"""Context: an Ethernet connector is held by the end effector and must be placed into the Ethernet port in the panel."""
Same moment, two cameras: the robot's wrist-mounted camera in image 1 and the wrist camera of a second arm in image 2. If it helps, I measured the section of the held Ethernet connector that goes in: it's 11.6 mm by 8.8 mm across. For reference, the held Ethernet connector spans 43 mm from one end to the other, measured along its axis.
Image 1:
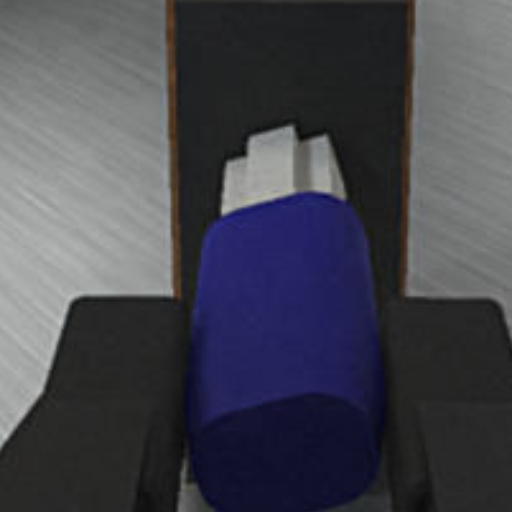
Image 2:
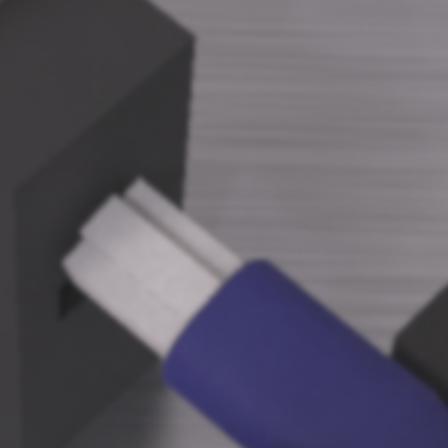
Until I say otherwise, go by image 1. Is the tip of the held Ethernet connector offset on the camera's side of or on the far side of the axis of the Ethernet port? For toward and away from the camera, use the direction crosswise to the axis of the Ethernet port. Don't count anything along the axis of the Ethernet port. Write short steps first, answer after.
Image 1: tip at [285, 173], Ethernet port at [283, 238]
Image 2: tip at [106, 230], Ethernet port at [98, 270]
Let g be the gap along the axis, d the offset away from image 1's camera, and s the offset to the right in image 1
s ≈ 0.2 mm
In image 1 it looks -6.9 mm out along the axis: 0.53 g + 0.85 d = -6.9
In image 2 it looks -2.0 mm out along the axis: 0.94 g + 0.32 d + 0.14 s = -2.0
Solving: g = 0.8 mm, d = -8.6 mm
So: camera's side
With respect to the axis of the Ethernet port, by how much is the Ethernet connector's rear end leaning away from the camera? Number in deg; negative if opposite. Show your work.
Tip at [285, 173]
30 mm back along its center line: [285, 347]
If it were straight, that would be at [285, 347]
The difference has a component of 0.0 px away from the camera
At about 10.08 px/mm, that's 0.0 / 10.08 = 0.0 mm
Its rear end leans asin(0.0 / 30) = 0° that way
So: 0
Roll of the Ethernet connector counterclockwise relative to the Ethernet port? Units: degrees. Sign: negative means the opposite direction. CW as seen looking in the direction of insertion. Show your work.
Across its tip, its midline runs from [235, 186] to [335, 159]
Matched to the Ethernet port, that would run from [233, 173] to [337, 173]
So it's rolled about 17° counterclockwise
So: 17
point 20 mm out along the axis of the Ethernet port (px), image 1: [283, 352]
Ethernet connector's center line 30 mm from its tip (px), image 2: [326, 412]
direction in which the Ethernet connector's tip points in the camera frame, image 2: [-0.73, -0.58, 0.37]
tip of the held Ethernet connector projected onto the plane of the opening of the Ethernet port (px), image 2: [100, 225]
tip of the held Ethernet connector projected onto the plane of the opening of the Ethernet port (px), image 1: [285, 169]
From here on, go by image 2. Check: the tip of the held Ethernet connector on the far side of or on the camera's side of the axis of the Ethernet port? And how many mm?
camera's side, 7.8 mm
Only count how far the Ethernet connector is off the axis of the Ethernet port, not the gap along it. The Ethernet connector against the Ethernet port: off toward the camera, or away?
toward the camera
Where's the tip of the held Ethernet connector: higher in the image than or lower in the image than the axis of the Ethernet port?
higher
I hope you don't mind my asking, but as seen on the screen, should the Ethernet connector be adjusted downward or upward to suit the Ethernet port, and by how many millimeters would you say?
Downward, 3.7 mm
